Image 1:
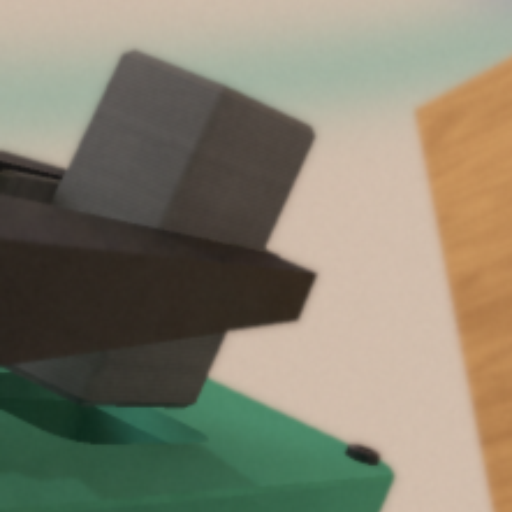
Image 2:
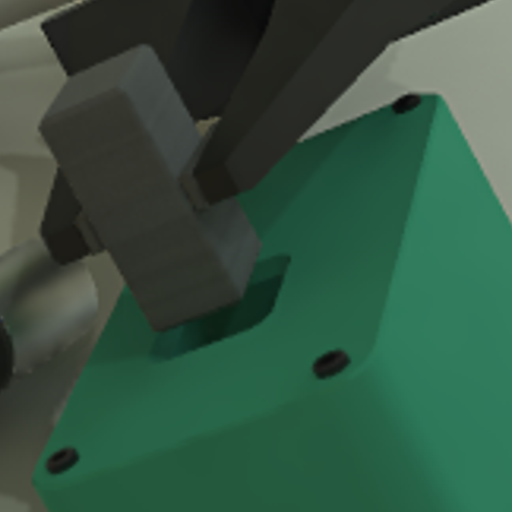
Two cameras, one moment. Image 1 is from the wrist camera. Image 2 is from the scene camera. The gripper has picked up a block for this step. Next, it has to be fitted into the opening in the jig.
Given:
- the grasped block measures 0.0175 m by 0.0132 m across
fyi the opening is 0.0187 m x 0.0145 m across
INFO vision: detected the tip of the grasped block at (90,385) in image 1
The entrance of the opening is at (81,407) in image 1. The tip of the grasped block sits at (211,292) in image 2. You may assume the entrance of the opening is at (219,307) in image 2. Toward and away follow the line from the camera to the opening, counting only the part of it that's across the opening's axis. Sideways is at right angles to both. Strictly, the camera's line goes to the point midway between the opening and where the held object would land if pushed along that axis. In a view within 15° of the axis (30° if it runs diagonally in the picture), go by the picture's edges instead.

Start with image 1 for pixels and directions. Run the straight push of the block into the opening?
Yes. It's lined up and straight, so slide it straight in.
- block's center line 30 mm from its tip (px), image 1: (216,113)
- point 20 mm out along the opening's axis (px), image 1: (166,224)
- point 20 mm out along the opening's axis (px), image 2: (147,180)
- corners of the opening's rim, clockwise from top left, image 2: (184,295), (279,259), (256,320), (157,358)
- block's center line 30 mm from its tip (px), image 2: (102,99)
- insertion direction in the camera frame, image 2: [0.50, 0.85, 0.14]
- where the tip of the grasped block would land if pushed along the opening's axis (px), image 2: (219,307)
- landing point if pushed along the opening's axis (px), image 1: (80,407)
